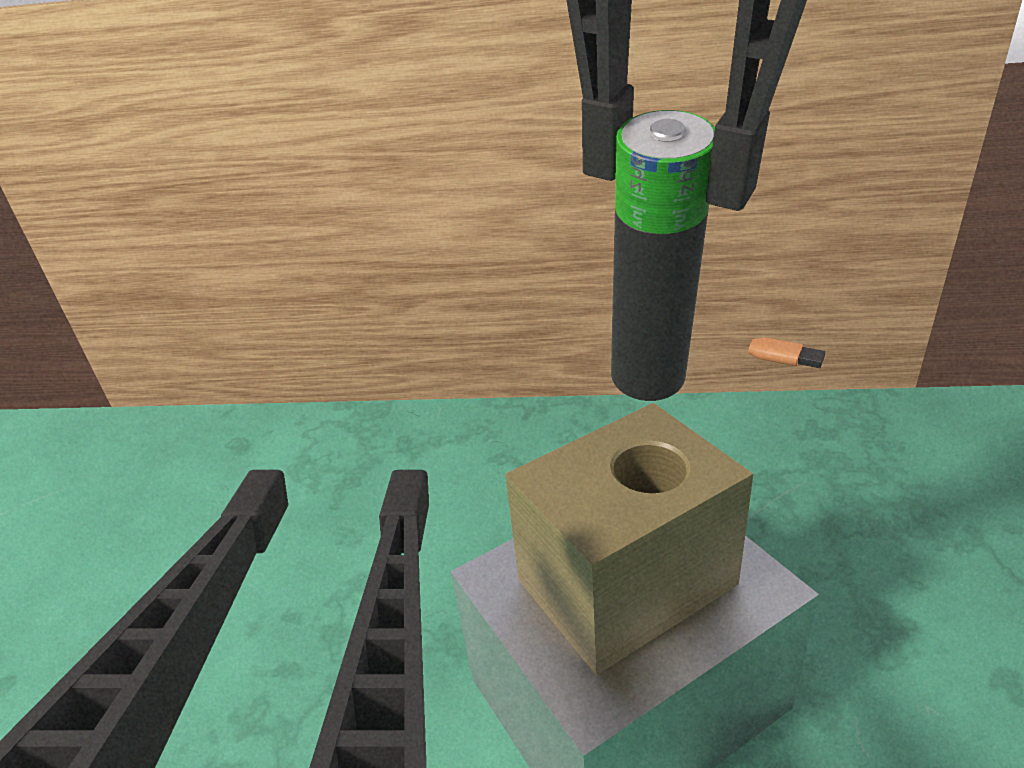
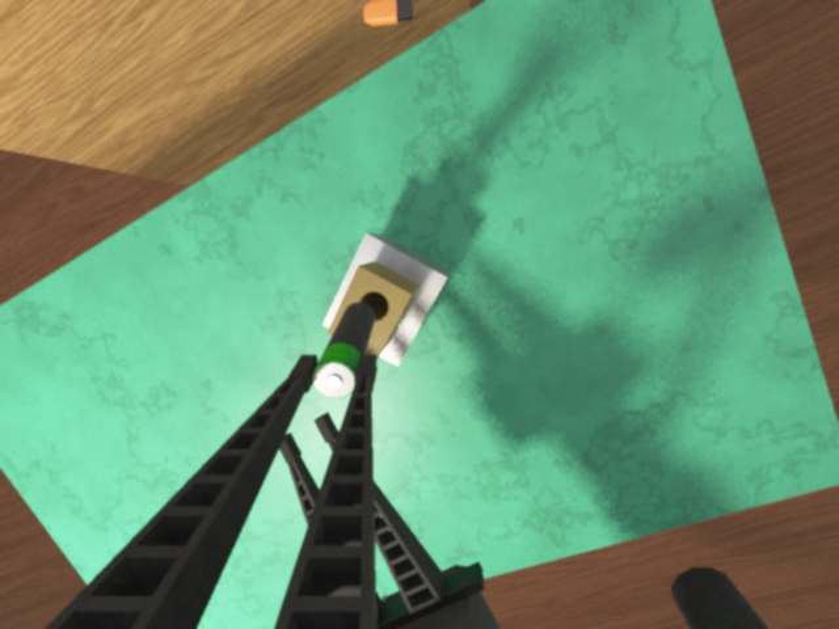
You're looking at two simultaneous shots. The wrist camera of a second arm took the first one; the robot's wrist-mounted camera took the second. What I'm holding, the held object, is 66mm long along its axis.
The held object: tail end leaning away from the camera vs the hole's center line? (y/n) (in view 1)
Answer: No
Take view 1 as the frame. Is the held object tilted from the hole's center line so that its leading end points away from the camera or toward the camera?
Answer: Away
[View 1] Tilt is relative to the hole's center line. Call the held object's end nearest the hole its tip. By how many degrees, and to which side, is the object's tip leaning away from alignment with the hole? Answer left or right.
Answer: 2 degrees, left
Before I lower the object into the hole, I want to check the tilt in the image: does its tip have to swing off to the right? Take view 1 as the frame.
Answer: Yes
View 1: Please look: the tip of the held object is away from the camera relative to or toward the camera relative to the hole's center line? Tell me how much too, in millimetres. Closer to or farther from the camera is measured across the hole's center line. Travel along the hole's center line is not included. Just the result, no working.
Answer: 0 mm
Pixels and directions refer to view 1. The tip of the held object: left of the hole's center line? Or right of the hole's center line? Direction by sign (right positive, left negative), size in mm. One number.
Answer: -1
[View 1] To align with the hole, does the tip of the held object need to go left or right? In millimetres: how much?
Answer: Right, 1 mm
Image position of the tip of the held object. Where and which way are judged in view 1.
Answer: (648, 374)
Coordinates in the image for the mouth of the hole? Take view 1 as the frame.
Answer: (649, 465)
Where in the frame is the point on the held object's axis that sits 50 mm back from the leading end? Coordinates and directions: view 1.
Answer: (661, 203)
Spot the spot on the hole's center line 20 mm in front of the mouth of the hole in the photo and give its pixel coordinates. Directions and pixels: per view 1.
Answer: (651, 407)
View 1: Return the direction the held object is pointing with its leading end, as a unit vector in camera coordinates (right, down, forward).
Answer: [0.08, 0.67, 0.74]
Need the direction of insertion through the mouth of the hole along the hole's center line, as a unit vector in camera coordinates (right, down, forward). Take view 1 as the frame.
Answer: [0.09, 0.82, 0.57]
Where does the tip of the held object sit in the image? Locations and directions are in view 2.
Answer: (359, 316)
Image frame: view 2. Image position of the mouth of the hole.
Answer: (374, 306)
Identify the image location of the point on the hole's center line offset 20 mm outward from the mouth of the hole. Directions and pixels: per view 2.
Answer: (366, 312)
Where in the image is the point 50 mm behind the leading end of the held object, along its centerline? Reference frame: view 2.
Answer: (341, 361)
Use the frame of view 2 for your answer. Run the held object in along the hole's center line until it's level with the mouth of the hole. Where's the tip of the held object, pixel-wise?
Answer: (372, 306)
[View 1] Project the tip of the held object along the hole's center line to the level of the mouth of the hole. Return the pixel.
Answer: (646, 465)
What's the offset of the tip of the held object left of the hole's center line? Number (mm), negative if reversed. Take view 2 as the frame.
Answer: 1
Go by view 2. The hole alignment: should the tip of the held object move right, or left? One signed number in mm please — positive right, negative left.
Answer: 1
